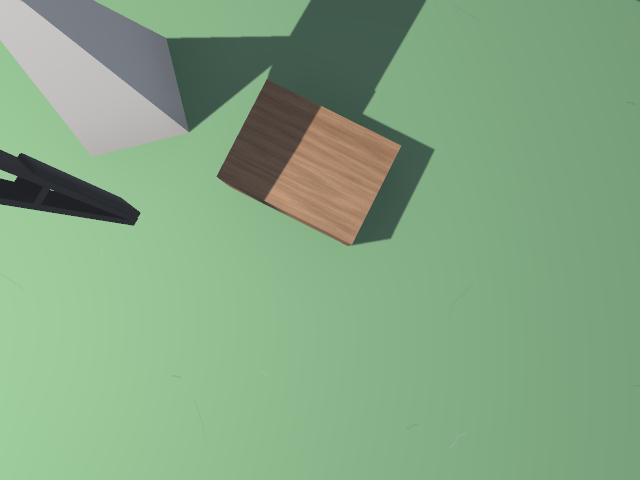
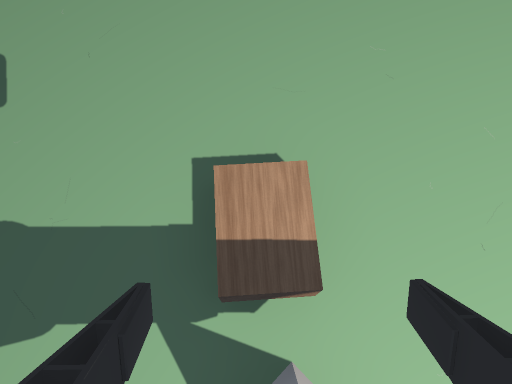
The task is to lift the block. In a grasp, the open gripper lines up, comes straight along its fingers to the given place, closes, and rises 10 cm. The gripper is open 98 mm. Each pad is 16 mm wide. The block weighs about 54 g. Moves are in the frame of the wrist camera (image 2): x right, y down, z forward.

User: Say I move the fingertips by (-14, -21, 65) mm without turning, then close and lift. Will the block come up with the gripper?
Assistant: Yes.
